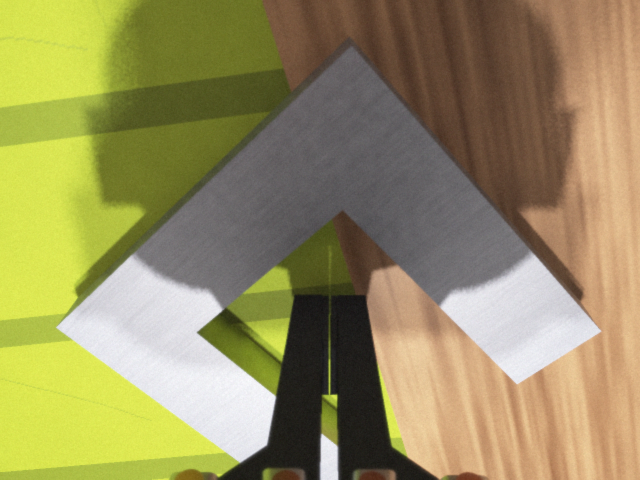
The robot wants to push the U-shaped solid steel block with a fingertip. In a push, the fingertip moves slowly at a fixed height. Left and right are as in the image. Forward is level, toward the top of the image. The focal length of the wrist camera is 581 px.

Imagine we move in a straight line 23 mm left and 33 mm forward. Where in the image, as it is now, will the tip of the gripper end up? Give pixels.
(228, 198)

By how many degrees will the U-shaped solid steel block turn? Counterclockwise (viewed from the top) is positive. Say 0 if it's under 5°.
0
